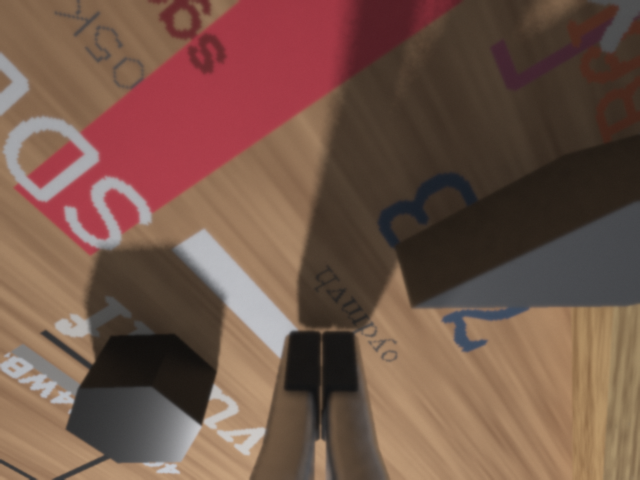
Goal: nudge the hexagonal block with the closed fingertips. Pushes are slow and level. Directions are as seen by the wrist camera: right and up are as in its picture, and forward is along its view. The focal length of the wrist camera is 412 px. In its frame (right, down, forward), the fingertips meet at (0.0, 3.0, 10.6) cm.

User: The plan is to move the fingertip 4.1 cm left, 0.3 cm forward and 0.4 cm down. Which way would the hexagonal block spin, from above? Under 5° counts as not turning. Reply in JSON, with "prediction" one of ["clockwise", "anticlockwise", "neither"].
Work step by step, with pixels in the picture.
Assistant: The push goes from (321, 357) to (165, 370).
In the picture, it goes mostly left.
The center of mass is at (145, 398).
The push's line passes above the center of mass.
Pushing left, above the center of mass, turns it counterclockwise.
Answer: {"prediction": "anticlockwise"}
